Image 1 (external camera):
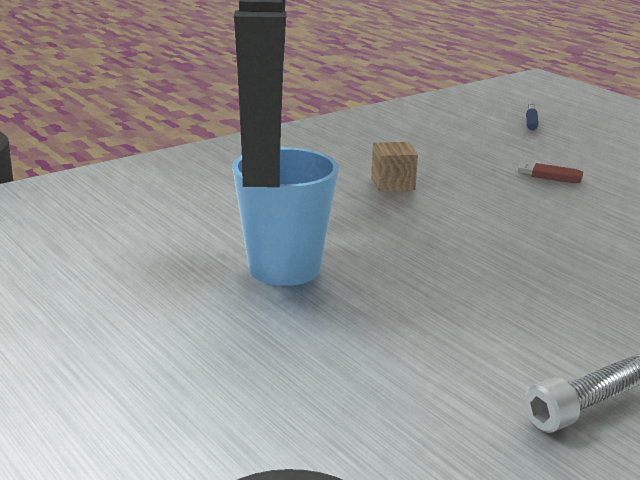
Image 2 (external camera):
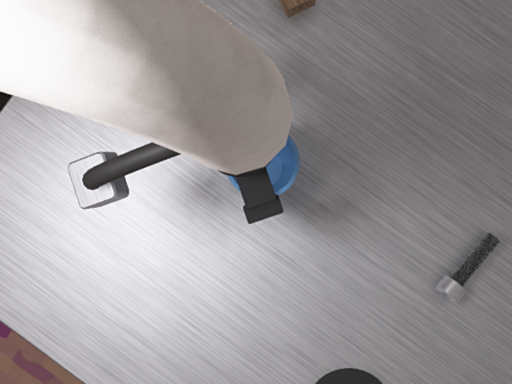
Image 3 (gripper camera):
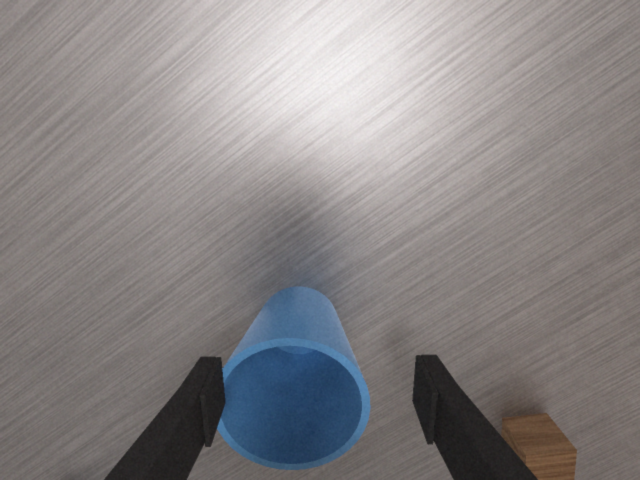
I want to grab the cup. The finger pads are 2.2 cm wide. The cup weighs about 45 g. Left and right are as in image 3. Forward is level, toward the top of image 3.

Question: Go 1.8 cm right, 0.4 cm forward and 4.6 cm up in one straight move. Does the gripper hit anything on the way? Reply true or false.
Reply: false
